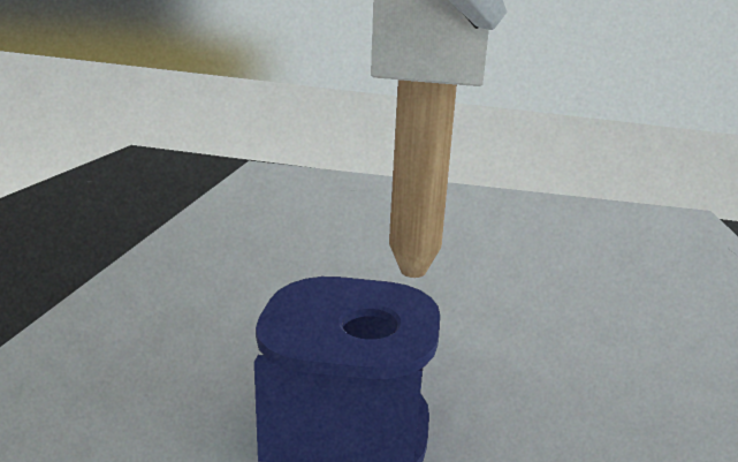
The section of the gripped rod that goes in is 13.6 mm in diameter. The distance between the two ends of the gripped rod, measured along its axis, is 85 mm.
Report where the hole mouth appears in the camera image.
[370, 320]
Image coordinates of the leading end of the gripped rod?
[413, 271]
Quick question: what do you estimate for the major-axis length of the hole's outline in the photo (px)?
55
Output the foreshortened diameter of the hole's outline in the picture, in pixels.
31
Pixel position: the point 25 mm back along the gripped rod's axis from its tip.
[419, 182]
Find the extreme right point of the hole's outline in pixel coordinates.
[397, 322]
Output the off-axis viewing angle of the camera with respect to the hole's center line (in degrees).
56
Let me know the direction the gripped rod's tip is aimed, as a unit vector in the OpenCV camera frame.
[-0.08, 0.92, 0.37]
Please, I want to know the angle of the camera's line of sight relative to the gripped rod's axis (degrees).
61
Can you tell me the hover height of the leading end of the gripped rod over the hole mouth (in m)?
0.0174
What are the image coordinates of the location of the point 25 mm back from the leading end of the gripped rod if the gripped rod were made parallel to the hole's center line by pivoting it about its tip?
[420, 182]
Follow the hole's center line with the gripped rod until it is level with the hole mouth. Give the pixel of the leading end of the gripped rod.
[408, 327]
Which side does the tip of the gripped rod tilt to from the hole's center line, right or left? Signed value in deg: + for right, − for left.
0
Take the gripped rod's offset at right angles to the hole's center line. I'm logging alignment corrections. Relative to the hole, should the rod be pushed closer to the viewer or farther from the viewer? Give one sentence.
It should be pushed farther from the viewer.
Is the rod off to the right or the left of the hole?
It's off to the right.
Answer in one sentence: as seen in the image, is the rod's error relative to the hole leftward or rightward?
Its error is rightward.
